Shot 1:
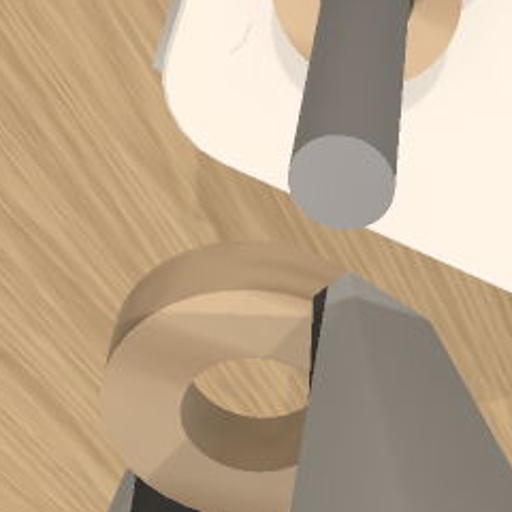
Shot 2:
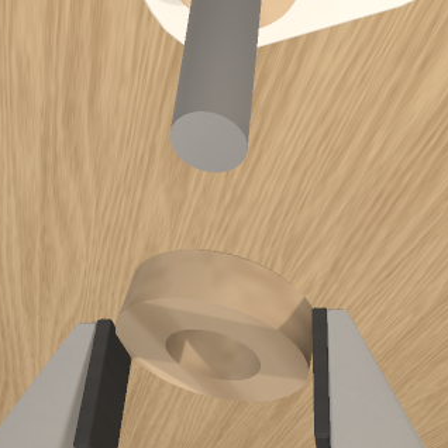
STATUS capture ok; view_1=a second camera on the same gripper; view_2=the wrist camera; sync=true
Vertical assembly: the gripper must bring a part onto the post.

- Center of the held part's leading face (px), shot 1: (259, 364)
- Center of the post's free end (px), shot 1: (341, 184)
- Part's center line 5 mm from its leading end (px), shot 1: (257, 406)
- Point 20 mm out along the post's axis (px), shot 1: (321, 334)
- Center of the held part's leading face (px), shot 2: (226, 309)
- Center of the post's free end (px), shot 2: (209, 143)
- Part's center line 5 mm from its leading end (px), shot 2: (216, 346)
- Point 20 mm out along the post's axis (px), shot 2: (192, 274)
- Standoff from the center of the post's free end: 22.8 mm
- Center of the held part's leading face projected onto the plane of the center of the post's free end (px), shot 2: (240, 161)
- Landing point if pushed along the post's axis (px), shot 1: (291, 189)

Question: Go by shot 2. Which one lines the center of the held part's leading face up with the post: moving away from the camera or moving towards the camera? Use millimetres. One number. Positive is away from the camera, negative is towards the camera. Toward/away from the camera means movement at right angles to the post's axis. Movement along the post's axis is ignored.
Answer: -1.9

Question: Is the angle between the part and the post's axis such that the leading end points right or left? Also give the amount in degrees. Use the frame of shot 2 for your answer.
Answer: Right, 8°

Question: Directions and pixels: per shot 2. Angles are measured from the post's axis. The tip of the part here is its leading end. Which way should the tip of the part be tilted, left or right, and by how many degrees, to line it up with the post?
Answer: Left, 8 degrees

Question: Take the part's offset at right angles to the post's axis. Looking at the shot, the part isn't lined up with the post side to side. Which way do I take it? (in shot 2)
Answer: Left

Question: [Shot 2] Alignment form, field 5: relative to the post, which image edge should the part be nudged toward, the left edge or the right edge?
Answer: Left edge
